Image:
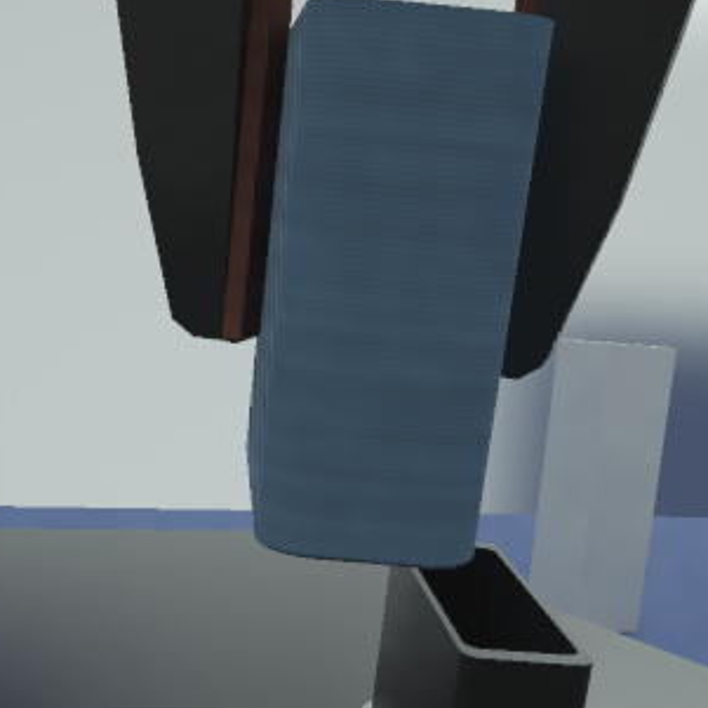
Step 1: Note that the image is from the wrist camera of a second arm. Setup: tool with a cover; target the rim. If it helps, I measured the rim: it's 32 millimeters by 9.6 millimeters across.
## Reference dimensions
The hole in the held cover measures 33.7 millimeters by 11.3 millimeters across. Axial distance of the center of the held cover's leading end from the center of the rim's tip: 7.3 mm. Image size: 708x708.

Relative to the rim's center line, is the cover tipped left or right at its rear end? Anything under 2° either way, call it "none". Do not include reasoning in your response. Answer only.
none
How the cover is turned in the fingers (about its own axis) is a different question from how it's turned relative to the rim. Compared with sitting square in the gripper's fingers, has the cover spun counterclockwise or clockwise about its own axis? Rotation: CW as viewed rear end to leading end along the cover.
Counterclockwise
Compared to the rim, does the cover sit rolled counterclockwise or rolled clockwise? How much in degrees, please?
Clockwise, 2°
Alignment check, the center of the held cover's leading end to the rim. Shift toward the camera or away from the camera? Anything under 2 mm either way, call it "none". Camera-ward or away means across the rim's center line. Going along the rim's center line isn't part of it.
Away
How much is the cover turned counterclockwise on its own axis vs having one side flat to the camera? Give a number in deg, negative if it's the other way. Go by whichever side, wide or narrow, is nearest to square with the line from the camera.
6
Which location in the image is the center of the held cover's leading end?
x=344, y=497
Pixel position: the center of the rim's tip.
x=481, y=592
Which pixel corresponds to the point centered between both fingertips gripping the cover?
x=356, y=354
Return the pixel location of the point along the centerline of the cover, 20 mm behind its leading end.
x=376, y=231
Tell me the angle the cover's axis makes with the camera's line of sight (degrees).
77°
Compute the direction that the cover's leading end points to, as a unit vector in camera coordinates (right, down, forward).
[-0.09, 0.95, 0.31]
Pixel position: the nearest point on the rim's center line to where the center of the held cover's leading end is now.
x=494, y=504
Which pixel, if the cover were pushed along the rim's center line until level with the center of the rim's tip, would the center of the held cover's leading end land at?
x=333, y=587
